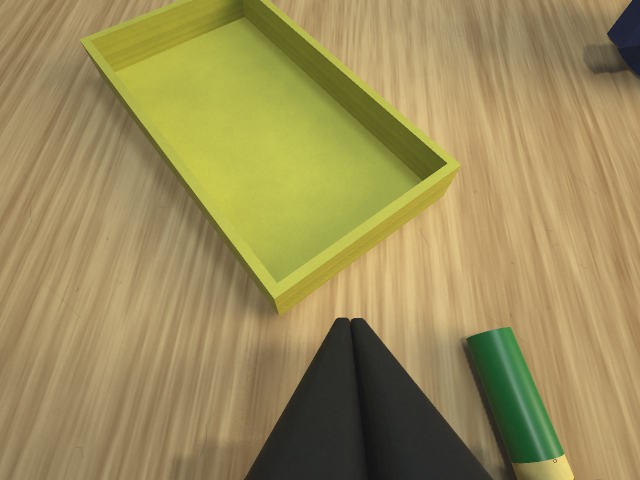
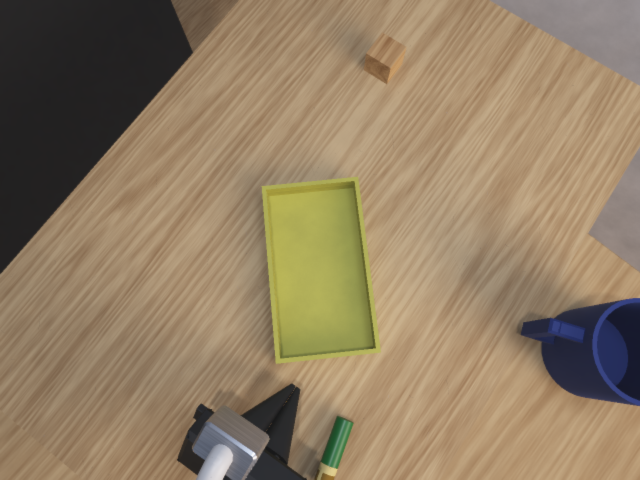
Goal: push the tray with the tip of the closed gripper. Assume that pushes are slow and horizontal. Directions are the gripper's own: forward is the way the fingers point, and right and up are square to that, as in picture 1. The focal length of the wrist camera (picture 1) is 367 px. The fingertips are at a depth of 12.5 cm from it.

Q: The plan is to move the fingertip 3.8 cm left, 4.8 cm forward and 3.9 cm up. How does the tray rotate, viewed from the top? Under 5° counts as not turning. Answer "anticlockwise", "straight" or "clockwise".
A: clockwise

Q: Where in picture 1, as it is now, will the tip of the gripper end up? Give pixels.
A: (255, 178)

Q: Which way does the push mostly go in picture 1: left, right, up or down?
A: up
